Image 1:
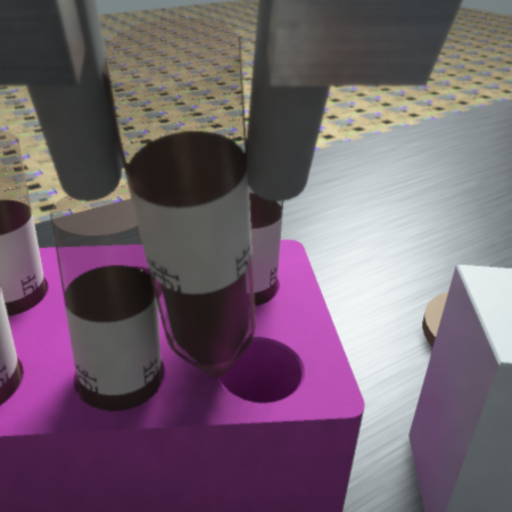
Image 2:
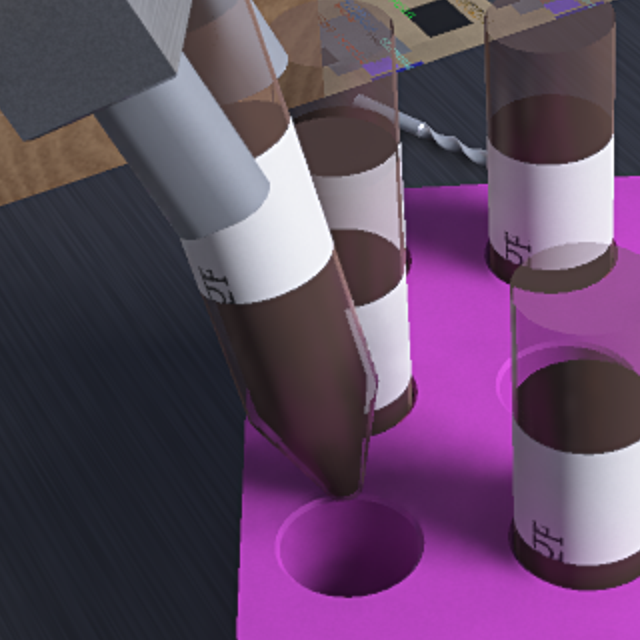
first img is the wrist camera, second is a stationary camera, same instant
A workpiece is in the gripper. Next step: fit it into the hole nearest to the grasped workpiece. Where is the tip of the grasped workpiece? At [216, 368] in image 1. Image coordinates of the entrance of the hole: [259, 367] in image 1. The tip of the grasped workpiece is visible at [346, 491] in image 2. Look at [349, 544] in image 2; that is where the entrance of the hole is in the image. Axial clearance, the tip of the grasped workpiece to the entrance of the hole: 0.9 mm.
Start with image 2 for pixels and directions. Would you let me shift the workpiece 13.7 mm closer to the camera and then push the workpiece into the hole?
Not yet. Swing the workpiece's top 12.5° right and 6.9° closer to the camera, pivoting on its tip. Then make that move, and slide it straight in.
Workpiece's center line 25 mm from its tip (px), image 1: [209, 321]
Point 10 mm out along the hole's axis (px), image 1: [261, 344]
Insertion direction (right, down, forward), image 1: [0.00, 0.86, 0.51]
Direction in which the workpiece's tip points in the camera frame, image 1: [0.09, 0.72, 0.69]
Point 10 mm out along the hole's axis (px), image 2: [346, 505]
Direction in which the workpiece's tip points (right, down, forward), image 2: [0.34, 0.82, 0.47]
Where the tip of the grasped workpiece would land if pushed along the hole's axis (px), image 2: [346, 494]
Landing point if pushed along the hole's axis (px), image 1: [216, 370]
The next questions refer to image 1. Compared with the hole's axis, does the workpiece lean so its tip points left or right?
Right
